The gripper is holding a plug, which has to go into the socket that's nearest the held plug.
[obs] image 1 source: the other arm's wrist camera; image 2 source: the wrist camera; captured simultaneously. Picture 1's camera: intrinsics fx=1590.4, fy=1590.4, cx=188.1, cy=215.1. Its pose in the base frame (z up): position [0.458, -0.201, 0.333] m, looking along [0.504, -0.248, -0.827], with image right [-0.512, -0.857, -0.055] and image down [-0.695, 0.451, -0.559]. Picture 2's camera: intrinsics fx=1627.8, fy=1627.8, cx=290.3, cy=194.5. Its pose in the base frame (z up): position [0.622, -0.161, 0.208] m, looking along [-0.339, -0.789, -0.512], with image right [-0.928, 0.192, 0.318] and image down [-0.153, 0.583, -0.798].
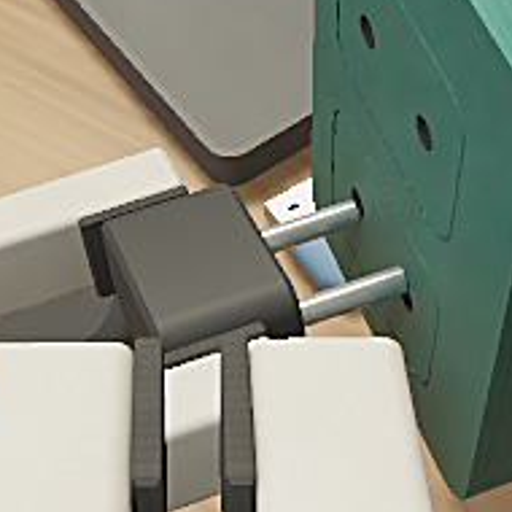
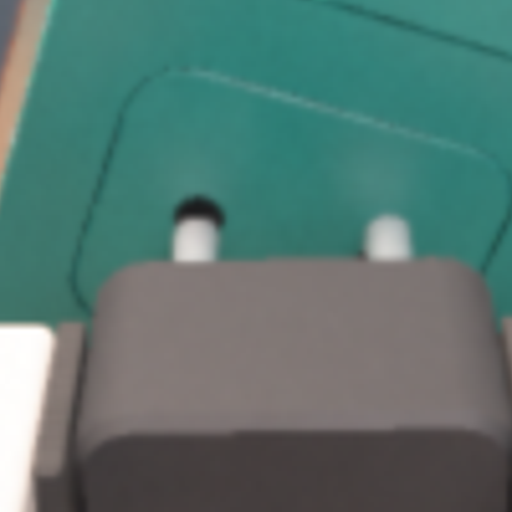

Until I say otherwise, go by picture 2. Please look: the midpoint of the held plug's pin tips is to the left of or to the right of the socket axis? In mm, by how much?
0.3 mm right
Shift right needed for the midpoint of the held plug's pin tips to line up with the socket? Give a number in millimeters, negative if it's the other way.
-0.3
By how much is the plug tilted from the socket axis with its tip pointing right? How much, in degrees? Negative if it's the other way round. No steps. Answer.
0
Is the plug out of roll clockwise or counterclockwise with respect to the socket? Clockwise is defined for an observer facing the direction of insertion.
Counterclockwise
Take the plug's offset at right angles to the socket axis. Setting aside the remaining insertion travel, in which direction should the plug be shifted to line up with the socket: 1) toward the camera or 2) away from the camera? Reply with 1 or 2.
2
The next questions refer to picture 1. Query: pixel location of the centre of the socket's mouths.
(381, 248)
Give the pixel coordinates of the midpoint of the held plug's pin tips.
(380, 244)
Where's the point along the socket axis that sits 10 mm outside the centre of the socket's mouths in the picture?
(322, 268)
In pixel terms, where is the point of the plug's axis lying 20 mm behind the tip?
(262, 283)
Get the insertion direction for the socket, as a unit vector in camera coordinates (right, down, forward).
[0.94, -0.31, 0.15]
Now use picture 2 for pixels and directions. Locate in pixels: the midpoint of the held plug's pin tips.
(292, 233)
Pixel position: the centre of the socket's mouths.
(289, 242)
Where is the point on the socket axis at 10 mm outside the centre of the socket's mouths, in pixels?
(290, 301)
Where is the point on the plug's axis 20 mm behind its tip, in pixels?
(294, 358)
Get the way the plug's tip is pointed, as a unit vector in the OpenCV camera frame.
[-0.01, -0.54, 0.84]
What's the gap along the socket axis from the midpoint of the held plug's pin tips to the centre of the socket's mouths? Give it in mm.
0.1 mm
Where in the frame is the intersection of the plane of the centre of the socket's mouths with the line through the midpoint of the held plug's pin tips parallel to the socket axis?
(292, 232)
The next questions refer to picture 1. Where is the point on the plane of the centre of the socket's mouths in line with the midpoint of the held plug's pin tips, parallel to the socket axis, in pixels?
(381, 243)
